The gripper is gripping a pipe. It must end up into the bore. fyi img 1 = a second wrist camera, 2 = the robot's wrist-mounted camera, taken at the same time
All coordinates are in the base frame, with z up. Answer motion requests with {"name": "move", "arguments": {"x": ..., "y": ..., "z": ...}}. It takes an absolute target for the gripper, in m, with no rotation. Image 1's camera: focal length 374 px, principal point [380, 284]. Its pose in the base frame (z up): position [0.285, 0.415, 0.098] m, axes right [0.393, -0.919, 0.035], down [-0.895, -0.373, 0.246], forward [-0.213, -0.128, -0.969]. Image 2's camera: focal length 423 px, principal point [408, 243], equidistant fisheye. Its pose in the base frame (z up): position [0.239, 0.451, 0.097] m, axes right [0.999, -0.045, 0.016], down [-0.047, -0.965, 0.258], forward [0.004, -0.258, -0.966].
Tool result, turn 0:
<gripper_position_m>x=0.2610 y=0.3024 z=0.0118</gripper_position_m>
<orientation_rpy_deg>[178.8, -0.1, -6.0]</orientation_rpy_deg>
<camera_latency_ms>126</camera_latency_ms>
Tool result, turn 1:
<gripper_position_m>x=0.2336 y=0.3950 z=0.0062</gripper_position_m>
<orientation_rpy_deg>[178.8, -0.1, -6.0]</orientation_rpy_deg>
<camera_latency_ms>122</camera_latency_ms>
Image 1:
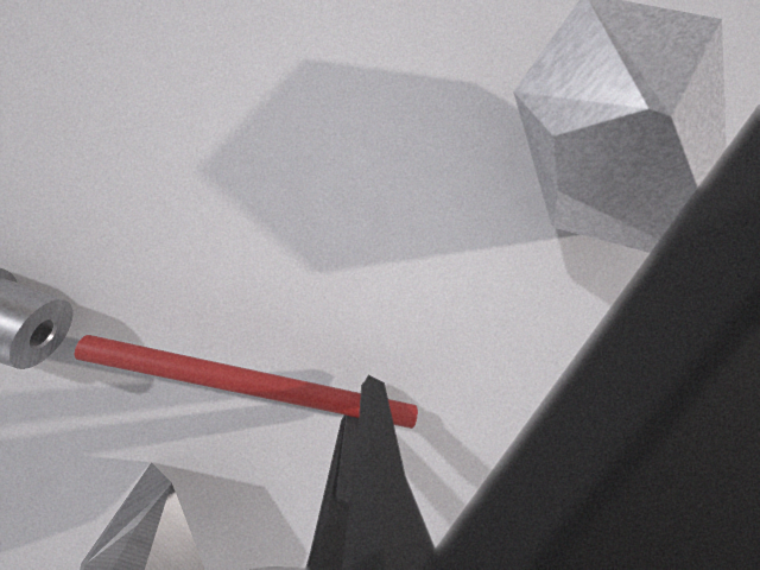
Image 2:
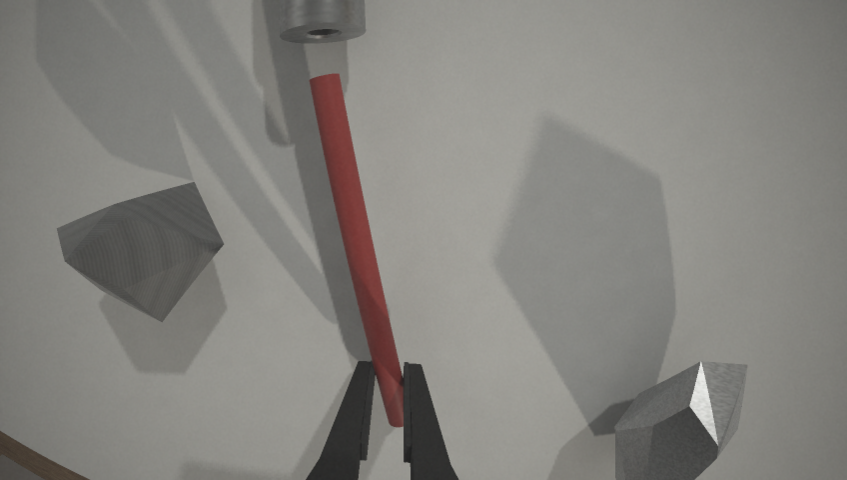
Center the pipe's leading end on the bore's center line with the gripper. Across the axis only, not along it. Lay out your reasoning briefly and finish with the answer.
Now at x=0.2336 y=0.3950 z=0.0062
Move by x=0.0001 y=0.0000 z=0.0002
x: 0.2336 + 0.0001 = 0.2337
y: 0.3950 + 0.0000 = 0.3950
z: 0.0062 + 0.0002 = 0.0064
Final answer: {"name": "move", "arguments": {"x": 0.2337, "y": 0.3950, "z": 0.0064}}
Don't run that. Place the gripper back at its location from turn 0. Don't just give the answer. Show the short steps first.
Now at x=0.2336 y=0.3950 z=0.0062
Move by x=0.0274 y=-0.0926 z=0.0056
x: 0.2336 + 0.0274 = 0.2610
y: 0.3950 - 0.0926 = 0.3024
z: 0.0062 + 0.0056 = 0.0118
Final answer: {"name": "move", "arguments": {"x": 0.2610, "y": 0.3024, "z": 0.0118}}
